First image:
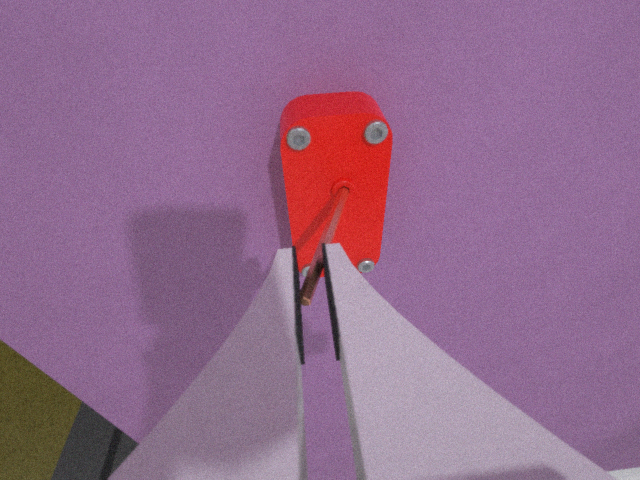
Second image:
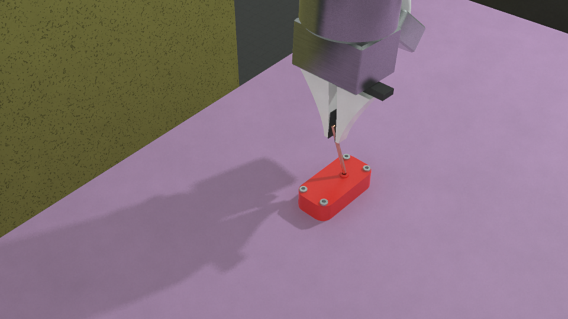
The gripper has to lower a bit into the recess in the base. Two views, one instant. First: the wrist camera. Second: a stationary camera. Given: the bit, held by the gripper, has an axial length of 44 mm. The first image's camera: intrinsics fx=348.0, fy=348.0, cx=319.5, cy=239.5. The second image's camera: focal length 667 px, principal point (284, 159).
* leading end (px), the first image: (344, 191)
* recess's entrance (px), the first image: (343, 191)
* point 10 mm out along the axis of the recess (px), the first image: (348, 210)
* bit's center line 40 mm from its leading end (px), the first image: (308, 287)
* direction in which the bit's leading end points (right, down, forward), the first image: [0.25, -0.66, 0.70]
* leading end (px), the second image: (344, 172)
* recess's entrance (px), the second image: (344, 173)
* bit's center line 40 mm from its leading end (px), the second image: (333, 130)
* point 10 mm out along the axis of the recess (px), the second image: (344, 164)
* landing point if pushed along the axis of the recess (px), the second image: (344, 173)
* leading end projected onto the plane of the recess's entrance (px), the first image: (343, 190)
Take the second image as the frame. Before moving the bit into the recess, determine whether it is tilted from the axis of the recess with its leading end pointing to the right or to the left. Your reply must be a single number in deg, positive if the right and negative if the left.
16
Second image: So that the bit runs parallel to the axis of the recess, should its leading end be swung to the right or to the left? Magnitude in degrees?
left, 16°
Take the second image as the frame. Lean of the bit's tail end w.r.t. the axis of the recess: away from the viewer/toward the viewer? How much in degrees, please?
away, 12°
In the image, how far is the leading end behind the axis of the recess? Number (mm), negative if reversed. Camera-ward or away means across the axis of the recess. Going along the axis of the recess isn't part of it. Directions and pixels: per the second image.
0.4
